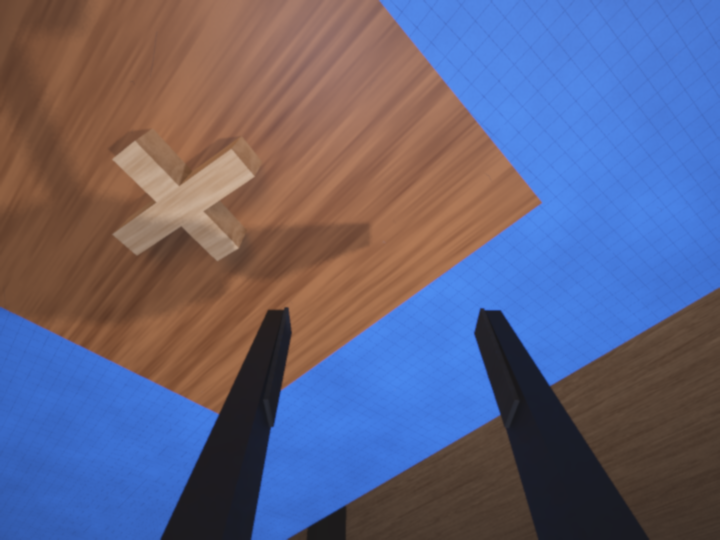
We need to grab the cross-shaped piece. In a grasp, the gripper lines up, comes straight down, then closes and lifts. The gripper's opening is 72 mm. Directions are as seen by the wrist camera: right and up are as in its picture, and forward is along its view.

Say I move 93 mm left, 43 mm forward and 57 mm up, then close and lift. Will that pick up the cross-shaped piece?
Yes
